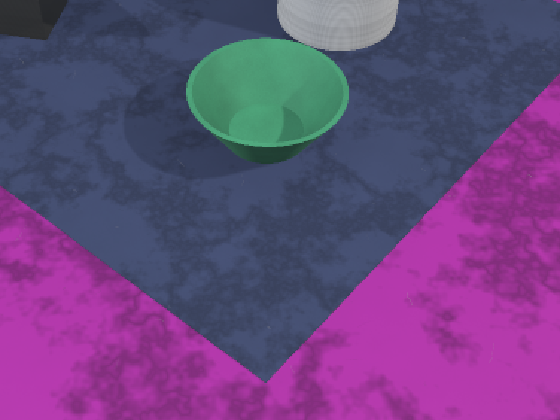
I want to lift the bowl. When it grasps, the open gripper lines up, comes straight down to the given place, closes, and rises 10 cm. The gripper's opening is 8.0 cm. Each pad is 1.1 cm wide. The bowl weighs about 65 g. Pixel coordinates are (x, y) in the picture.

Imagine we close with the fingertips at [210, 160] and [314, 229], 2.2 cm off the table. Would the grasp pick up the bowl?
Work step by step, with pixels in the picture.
Way in: a finger hits the bowl at [215, 133].
Answer: No.
